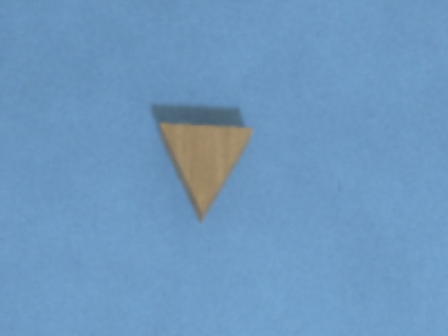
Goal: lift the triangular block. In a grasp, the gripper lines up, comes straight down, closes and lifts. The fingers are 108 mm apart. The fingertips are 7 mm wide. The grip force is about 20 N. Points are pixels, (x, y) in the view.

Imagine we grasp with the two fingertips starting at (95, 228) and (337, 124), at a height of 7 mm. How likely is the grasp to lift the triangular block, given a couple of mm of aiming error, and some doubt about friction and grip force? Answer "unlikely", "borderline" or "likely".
borderline
